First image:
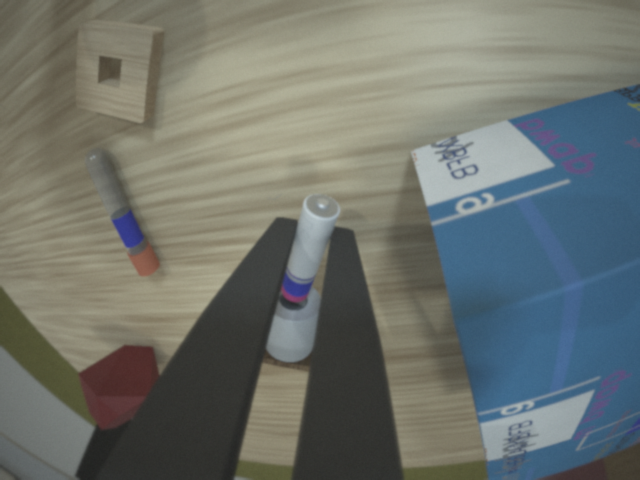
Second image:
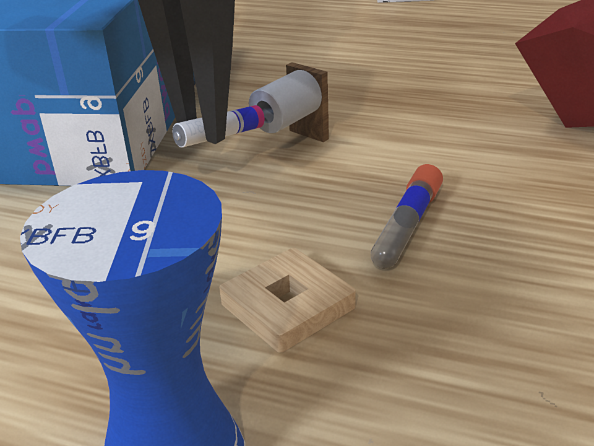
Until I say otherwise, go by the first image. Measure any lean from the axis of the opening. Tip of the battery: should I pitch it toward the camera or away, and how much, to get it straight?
Toward, 9.1°
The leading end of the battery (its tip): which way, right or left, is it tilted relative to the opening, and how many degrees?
Left, 6.2°
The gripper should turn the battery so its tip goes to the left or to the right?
So the tip goes to the right.
